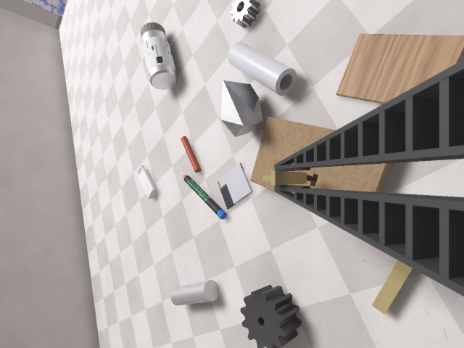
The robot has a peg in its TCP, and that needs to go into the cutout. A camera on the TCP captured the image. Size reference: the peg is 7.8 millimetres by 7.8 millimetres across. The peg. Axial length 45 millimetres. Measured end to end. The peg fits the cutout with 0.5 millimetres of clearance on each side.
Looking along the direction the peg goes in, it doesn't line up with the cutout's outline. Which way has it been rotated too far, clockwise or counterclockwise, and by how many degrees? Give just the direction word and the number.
counterclockwise 18
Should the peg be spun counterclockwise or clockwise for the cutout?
Clockwise
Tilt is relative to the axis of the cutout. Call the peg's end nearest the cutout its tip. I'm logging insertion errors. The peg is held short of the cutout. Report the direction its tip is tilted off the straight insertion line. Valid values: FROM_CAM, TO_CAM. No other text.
FROM_CAM
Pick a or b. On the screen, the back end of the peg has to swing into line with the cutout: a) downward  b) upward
b
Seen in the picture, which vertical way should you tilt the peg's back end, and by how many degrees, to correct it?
Up, 2°
